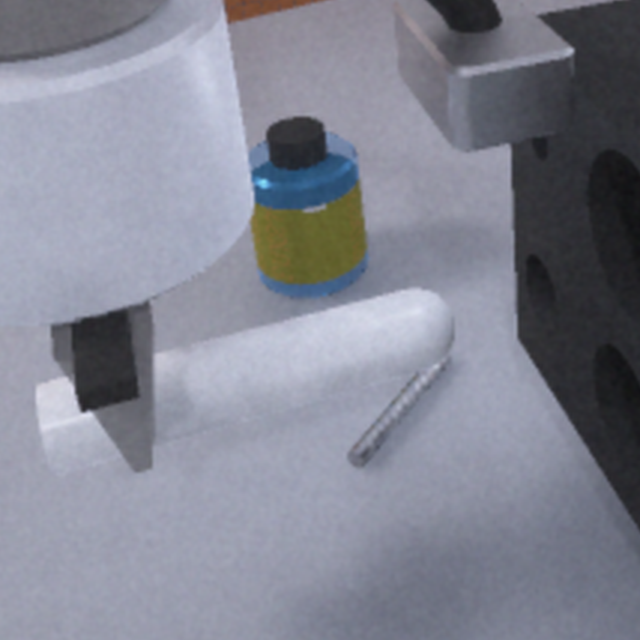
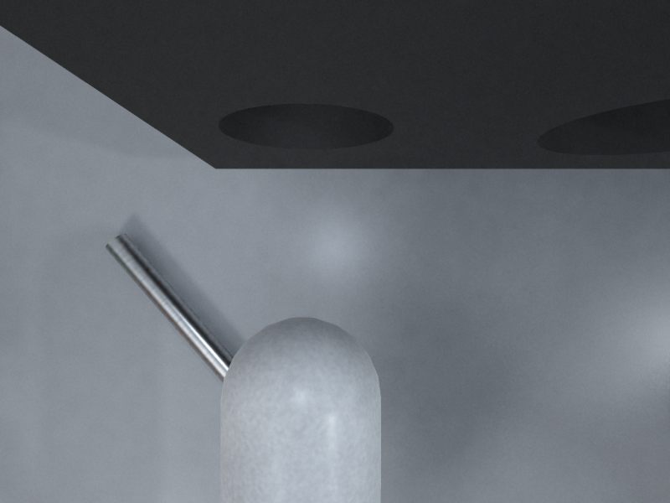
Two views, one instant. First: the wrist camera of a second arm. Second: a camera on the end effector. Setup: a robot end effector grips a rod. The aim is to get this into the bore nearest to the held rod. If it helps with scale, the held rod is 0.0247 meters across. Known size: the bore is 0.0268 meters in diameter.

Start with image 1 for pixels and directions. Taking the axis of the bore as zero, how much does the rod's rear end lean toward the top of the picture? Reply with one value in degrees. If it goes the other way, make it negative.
0

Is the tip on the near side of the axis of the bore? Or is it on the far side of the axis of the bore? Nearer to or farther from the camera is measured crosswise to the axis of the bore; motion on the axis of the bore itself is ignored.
Far side

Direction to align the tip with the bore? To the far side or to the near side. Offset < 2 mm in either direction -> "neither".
neither
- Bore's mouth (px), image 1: (542, 295)
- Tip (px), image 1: (452, 319)
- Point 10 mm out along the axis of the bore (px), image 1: (512, 303)
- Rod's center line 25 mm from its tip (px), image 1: (372, 341)
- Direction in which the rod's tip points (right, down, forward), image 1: [0.93, -0.20, 0.32]
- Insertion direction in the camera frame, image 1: [0.92, -0.20, 0.32]
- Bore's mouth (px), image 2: (307, 130)
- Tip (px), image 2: (302, 319)
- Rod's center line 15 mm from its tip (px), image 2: (301, 415)
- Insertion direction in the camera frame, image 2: [0.00, -1.00, -0.01]
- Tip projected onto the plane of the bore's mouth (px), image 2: (301, 131)
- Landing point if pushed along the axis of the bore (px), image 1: (540, 295)
